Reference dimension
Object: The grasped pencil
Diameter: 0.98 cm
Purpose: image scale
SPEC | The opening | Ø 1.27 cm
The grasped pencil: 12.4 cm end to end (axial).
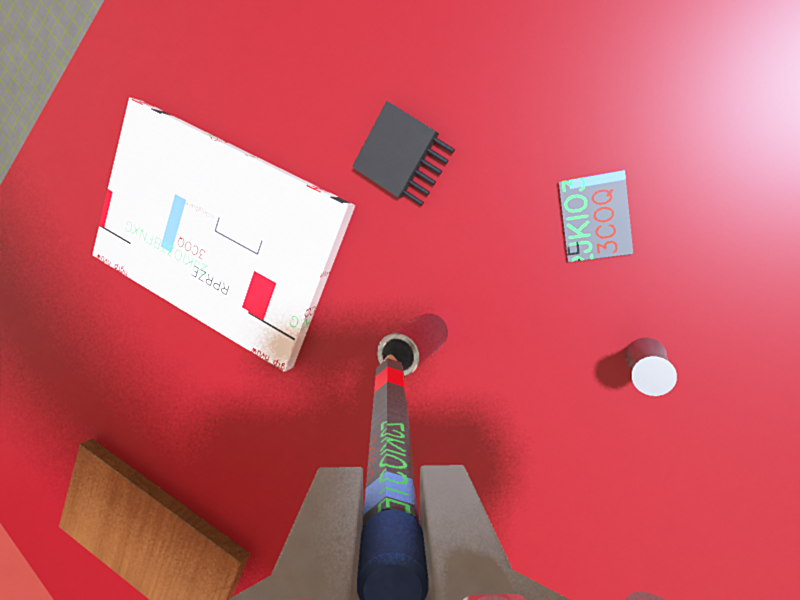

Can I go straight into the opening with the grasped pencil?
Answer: No. Swing the grasped pencil's tail end 21.3° left, pivoting on its leading end. Shift the grasped pencil 1.7 mm right and 1.0 mm toward the bottom of the picture. Then slide it straight in.
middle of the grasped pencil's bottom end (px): (390, 354)
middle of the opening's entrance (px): (397, 355)
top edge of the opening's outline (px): (397, 339)
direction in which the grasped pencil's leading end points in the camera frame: [-0.03, -0.15, 0.99]
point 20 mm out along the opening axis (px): (377, 370)
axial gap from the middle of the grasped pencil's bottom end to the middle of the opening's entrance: 3.0 mm
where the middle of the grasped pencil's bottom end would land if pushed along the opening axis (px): (393, 352)
